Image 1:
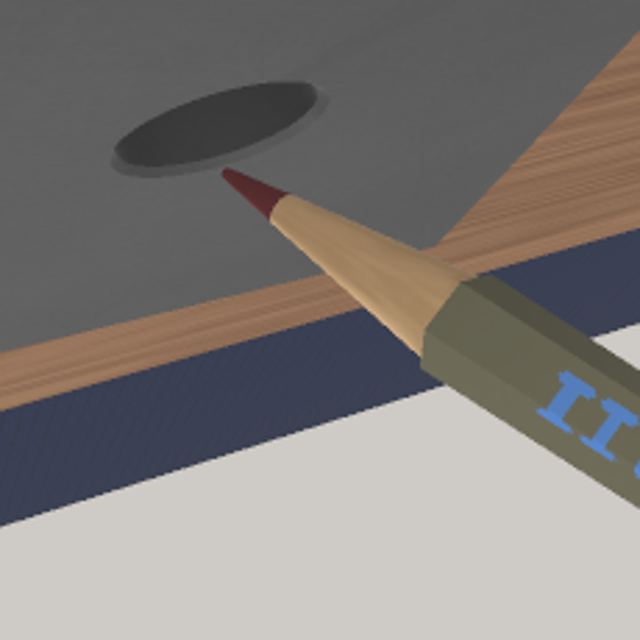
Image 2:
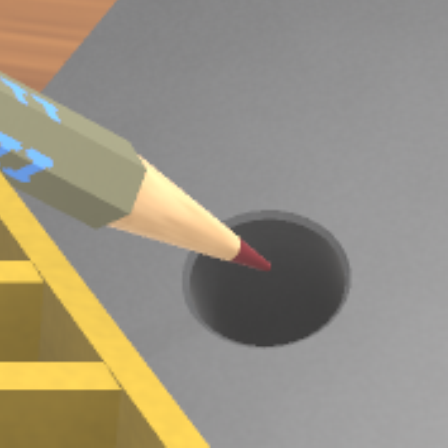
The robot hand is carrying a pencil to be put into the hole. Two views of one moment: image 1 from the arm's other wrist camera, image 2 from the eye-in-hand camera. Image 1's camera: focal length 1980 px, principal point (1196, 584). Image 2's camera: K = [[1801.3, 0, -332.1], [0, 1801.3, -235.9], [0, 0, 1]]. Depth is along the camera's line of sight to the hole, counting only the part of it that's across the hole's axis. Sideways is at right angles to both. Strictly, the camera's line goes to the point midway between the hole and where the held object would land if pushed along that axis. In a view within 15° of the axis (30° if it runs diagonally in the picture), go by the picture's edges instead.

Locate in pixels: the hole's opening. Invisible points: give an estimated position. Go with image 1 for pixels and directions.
(222, 130)
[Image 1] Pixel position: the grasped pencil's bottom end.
(225, 172)
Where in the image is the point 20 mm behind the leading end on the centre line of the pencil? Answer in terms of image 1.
(430, 304)
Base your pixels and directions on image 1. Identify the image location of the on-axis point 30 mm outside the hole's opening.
(378, 460)
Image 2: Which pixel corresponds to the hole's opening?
(264, 277)
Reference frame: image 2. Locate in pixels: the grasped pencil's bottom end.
(267, 267)
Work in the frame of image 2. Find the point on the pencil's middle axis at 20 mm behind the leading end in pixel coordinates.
(130, 194)
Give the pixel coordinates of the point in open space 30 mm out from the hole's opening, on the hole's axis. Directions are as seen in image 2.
(205, 95)
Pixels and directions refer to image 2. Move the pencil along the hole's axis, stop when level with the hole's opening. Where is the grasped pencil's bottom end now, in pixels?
(274, 288)
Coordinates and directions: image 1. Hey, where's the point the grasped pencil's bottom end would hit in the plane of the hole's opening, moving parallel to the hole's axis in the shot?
(205, 130)
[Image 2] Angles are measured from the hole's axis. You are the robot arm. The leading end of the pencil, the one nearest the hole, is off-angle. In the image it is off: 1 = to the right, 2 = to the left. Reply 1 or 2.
1
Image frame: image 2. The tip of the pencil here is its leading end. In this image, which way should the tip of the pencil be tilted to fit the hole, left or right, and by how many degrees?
Left, 33 degrees
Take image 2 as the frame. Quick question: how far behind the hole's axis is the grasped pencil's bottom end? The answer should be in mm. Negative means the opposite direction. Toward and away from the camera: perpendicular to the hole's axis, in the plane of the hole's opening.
-1.6
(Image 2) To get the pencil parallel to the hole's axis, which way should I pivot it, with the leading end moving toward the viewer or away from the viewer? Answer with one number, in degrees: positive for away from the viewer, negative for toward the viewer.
0
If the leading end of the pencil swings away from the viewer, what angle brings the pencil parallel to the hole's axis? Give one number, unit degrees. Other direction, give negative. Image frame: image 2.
0
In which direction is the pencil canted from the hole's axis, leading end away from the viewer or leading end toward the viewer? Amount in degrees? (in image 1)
14° away
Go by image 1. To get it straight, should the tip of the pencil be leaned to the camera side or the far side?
Lean it 14° to the camera side.
